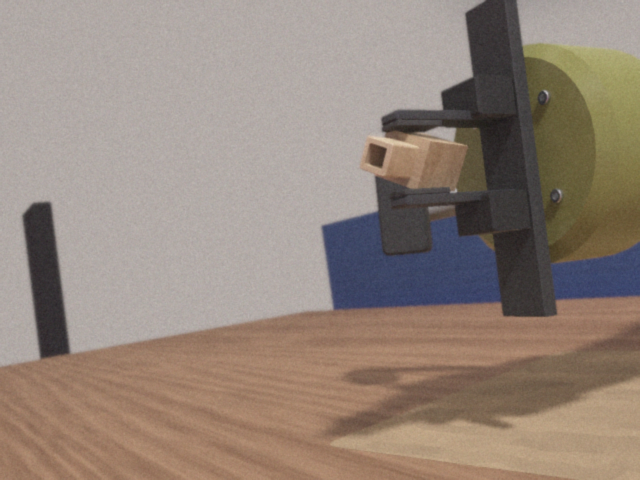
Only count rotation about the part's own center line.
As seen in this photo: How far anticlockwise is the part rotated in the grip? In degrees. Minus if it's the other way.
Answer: -26

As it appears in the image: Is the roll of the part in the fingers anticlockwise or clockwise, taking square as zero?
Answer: Clockwise

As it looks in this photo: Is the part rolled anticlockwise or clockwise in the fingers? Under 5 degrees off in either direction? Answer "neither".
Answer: Clockwise

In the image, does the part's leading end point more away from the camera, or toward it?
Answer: Toward

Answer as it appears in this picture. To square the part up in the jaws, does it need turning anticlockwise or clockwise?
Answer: Anticlockwise
